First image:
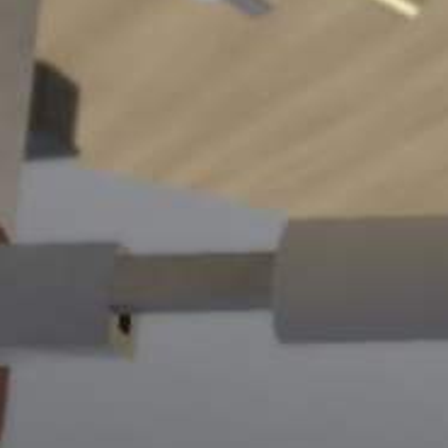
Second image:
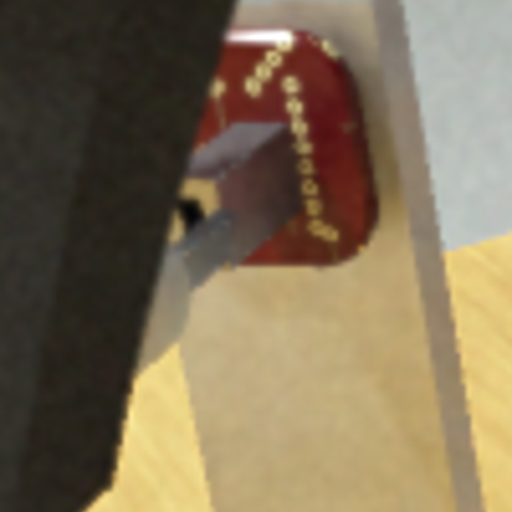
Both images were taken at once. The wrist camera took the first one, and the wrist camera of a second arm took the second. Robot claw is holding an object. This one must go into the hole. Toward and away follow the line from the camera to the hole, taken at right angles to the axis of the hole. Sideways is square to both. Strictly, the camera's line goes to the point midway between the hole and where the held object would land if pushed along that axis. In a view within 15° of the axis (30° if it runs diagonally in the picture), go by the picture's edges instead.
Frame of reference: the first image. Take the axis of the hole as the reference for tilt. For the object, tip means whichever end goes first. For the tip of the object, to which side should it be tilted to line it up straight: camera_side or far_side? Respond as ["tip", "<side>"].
["tip", "camera_side"]

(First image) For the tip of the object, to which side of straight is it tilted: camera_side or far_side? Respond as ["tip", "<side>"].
["tip", "far_side"]

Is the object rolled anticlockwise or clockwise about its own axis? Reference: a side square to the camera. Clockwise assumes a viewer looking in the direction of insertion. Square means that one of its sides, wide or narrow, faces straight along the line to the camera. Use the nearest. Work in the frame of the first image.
Clockwise

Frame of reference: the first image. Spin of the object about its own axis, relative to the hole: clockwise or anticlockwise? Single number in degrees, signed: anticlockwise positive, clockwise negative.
-18

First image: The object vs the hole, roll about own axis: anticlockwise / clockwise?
Clockwise

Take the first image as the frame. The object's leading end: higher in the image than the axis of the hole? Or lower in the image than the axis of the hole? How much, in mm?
1 mm higher

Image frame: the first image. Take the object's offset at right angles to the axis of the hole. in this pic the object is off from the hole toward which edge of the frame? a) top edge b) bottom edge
a

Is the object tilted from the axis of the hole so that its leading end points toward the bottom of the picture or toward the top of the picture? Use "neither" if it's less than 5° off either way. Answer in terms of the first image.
neither

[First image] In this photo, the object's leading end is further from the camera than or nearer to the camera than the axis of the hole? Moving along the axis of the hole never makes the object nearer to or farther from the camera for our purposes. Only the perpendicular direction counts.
Nearer

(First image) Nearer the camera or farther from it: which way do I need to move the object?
Farther from it.
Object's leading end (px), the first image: [115, 284]
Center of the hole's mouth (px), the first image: [126, 301]
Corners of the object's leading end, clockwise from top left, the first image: [117, 252], [125, 267], [112, 316], [103, 302]
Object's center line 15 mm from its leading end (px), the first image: [296, 280]
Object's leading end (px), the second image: [225, 232]
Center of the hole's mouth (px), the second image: [194, 226]
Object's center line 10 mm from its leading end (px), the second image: [174, 275]
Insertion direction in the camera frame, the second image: [0.41, -0.38, 0.83]
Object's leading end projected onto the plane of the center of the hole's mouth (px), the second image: [227, 231]
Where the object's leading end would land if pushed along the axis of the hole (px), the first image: [111, 284]
